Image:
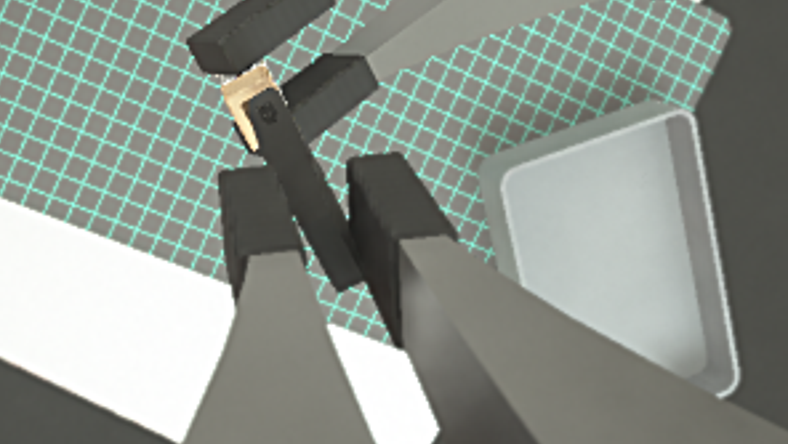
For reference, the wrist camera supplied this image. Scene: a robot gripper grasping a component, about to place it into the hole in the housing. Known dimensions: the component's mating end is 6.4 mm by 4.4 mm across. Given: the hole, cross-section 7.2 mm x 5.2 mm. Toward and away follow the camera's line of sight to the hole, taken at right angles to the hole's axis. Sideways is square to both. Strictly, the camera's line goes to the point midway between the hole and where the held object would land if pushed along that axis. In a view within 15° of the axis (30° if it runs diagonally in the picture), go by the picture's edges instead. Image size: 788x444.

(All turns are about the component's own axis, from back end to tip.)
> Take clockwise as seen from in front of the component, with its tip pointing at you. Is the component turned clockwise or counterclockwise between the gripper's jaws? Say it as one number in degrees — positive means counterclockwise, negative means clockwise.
-23
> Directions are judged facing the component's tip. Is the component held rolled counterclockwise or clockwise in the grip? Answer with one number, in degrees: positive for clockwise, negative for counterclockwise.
23
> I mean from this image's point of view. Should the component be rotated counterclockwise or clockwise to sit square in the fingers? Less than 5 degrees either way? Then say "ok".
clockwise
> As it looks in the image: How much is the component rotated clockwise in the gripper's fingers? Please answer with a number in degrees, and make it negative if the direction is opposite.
-23
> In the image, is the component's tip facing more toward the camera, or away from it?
away
